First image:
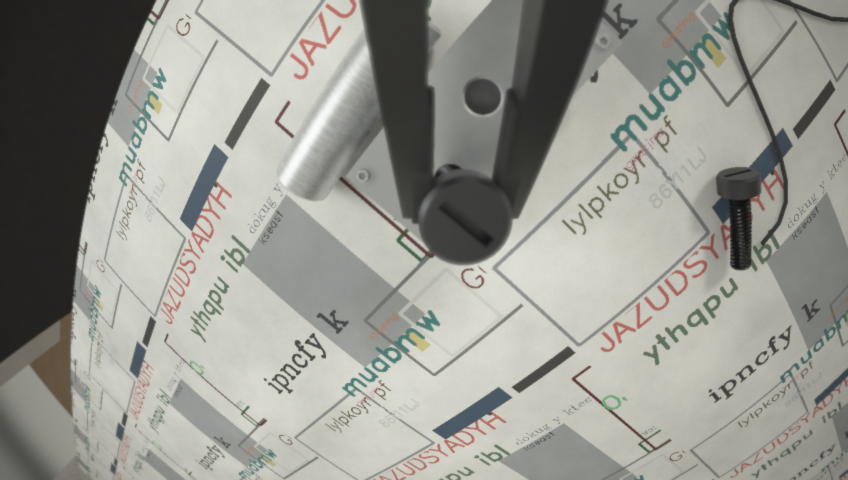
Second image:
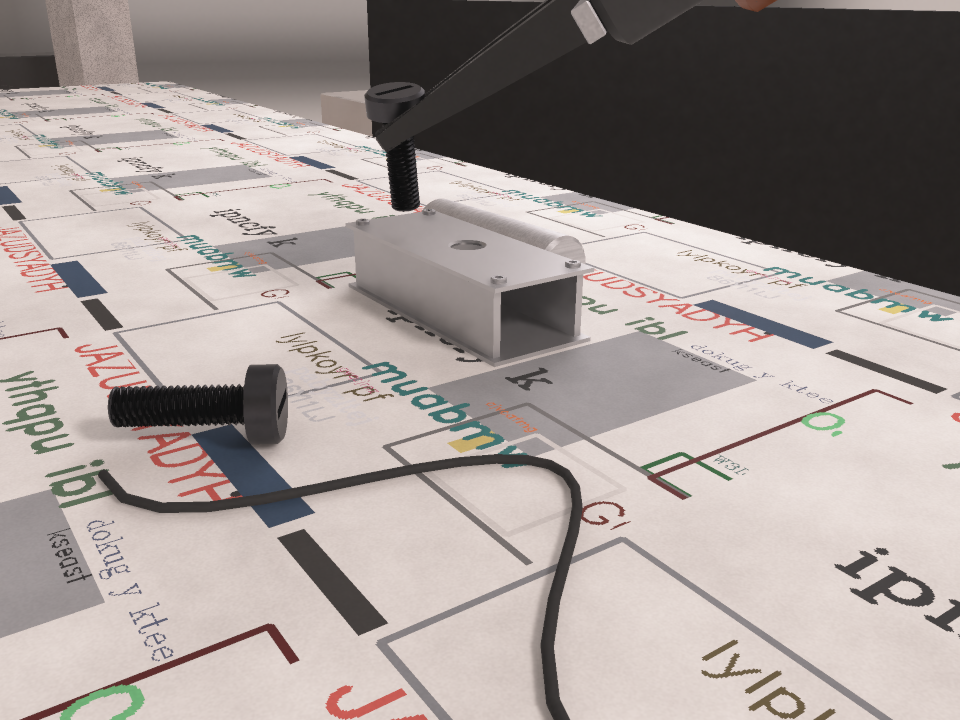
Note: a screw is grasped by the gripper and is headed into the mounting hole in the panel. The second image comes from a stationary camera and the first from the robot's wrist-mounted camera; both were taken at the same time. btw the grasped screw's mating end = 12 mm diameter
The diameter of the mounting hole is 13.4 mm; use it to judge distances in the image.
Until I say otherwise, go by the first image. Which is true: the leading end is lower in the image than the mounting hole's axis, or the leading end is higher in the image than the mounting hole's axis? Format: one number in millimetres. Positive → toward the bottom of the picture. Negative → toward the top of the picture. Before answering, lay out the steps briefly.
Leading end at (449, 179), mounting hole at (482, 96)
Gap along the axis ≈ 11.4 mm
Pushed straight in, it lands at (453, 173)
Its miss has a component of 77.5 px toward the bottom of the picture
Scale that way ≈ 2.69 px/mm
Offset = 77.5 / 2.69 = 28.8 mm
Answer: 28.8

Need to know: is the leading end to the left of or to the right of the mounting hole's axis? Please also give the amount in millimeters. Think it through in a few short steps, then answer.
Leading end at (449, 179), mounting hole at (482, 96)
Gap along the axis ≈ 11.4 mm
Pushed straight in, it lands at (453, 173)
Its miss has a component of 27.5 px left
Scale that way ≈ 2.73 px/mm
Offset = 27.5 / 2.73 = 10.1 mm
Answer: left, 10.1 mm

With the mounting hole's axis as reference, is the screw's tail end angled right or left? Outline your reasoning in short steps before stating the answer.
Leading end at (449, 179)
30 mm back along its center line: (459, 203)
If it were straight, that would be at (436, 203)
The difference has a component of 22.1 px right
At about 3.6 px/mm, that's 22.1 / 3.6 = 6.1 mm
Its tail end leans asin(6.1 / 30) = 12° that way, so its leading end points left
Answer: right
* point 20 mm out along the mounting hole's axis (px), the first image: (480, 97)
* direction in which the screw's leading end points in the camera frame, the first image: [-0.02, -0.37, 0.93]
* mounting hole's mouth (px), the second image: (467, 244)
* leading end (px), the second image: (405, 206)
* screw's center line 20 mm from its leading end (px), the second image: (401, 158)
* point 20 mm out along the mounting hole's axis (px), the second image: (467, 194)
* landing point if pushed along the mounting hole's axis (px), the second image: (406, 233)

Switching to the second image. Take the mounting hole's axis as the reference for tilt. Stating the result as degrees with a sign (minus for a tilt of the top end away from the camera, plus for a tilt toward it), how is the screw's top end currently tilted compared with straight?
+11°
